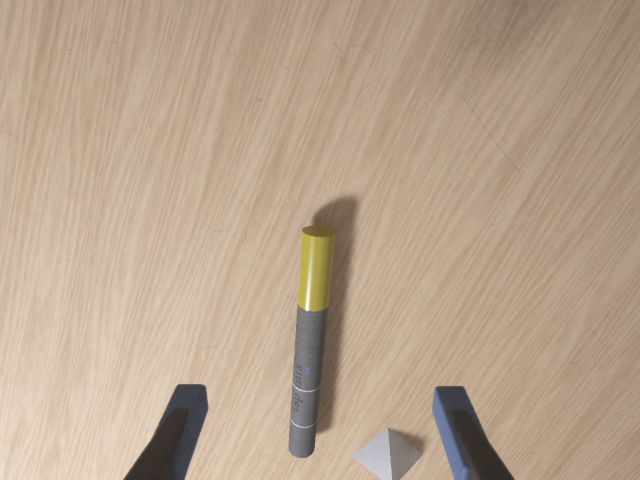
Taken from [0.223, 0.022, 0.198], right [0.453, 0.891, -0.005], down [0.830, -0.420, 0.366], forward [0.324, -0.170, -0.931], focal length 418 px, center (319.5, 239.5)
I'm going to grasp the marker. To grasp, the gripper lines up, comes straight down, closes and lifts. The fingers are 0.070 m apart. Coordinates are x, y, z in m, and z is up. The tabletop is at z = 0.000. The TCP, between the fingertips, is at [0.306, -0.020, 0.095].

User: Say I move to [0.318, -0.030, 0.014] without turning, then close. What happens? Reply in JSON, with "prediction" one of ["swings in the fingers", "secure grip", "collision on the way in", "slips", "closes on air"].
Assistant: {"prediction": "slips"}
